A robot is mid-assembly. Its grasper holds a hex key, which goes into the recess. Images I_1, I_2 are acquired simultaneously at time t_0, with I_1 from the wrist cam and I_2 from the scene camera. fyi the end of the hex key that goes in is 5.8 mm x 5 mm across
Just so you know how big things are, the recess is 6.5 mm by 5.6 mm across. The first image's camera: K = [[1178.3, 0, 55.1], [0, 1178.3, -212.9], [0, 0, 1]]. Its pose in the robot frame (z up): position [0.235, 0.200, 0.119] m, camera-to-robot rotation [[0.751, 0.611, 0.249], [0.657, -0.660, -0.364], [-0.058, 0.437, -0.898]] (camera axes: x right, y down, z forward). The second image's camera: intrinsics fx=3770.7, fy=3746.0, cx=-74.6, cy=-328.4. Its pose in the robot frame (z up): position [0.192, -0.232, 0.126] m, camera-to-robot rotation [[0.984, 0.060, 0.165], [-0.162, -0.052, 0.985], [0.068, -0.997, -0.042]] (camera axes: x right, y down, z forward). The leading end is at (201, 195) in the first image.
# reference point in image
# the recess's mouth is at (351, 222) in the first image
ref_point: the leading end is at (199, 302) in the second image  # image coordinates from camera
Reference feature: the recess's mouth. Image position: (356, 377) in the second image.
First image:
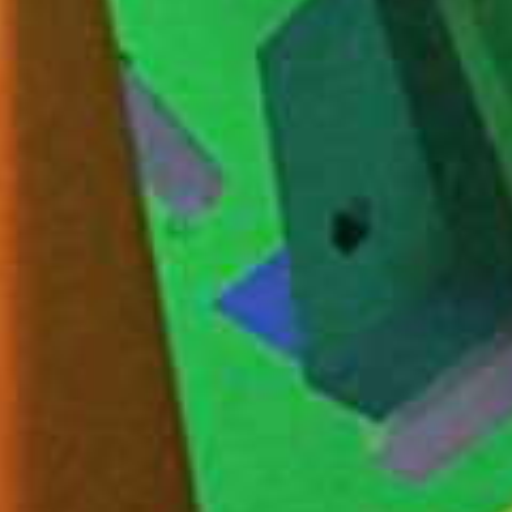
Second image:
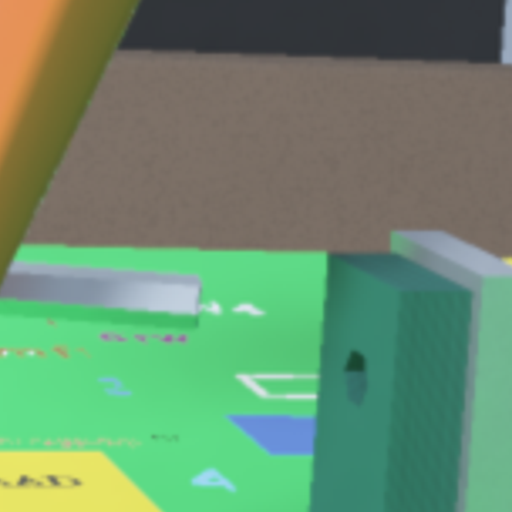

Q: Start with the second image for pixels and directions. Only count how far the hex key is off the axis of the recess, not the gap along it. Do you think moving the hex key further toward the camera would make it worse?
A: Yes
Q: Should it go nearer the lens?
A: No
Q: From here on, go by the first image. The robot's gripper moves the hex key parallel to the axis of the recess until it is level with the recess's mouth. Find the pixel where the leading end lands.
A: (370, 289)
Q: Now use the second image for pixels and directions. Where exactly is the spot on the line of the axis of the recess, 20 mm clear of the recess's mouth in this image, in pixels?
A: (180, 378)
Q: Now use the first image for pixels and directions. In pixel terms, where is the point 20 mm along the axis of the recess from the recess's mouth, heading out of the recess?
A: (177, 123)
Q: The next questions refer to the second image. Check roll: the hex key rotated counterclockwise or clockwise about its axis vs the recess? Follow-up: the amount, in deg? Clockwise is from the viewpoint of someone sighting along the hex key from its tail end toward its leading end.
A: clockwise, 13°
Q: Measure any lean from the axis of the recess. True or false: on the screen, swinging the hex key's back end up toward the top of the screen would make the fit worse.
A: True
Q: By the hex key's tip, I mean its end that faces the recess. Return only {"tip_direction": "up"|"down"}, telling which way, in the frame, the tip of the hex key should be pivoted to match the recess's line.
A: {"tip_direction": "up"}
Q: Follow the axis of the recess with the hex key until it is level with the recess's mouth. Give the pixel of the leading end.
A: (359, 303)
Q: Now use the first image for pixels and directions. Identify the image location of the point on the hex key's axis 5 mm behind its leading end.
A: (167, 157)
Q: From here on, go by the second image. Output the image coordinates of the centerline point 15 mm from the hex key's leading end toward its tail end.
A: (57, 291)
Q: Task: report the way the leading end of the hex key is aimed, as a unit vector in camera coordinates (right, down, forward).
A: [1.00, 0.07, -0.04]
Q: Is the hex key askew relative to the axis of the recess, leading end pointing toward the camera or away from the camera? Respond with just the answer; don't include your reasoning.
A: toward
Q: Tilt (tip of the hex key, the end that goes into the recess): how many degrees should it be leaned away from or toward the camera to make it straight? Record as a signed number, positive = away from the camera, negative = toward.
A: 19°
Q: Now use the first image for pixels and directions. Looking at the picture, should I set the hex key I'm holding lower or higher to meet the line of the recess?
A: higher
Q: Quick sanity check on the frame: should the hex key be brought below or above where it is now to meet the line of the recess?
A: Above
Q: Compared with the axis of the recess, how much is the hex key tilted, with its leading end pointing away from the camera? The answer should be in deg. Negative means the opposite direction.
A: 12
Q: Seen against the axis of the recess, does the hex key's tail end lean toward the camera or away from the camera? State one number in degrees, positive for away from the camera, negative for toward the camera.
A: -12
